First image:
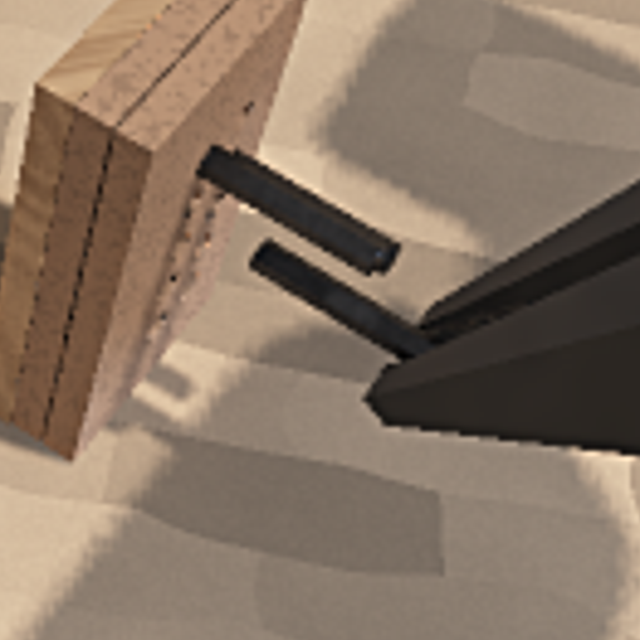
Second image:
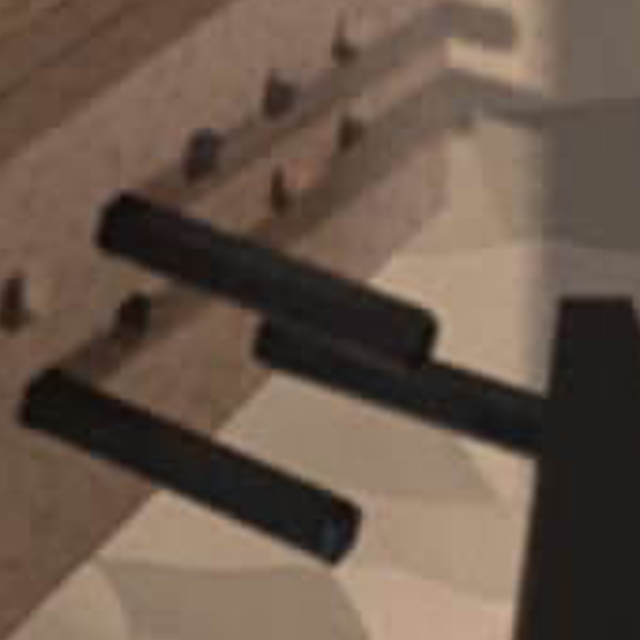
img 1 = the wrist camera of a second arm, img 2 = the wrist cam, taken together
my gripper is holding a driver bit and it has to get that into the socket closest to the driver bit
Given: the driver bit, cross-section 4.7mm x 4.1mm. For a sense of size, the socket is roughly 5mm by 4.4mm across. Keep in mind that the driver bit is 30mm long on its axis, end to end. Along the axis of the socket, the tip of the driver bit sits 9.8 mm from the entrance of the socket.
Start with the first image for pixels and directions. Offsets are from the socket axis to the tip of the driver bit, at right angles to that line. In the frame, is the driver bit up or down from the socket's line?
It's down from the line in the frame.
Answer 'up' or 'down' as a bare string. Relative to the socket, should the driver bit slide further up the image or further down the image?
up
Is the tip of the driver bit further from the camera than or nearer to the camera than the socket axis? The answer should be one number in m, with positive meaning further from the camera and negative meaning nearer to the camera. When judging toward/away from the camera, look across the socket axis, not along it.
0.003
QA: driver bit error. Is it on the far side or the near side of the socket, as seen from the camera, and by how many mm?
Far side, 3 mm
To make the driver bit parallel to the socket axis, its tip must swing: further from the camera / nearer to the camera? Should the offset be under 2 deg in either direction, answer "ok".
Further
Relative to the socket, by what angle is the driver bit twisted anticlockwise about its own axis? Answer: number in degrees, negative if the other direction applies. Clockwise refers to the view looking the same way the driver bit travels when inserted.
0
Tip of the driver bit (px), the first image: [256, 252]
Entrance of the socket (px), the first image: [192, 204]
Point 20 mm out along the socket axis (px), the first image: [328, 285]
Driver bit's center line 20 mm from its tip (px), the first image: [394, 335]
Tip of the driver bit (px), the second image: [266, 335]
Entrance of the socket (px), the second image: [133, 319]
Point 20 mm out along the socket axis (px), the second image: [367, 418]
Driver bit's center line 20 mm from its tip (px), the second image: [519, 421]
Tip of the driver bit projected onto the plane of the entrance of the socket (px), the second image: [156, 290]
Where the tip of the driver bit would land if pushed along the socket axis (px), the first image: [192, 213]
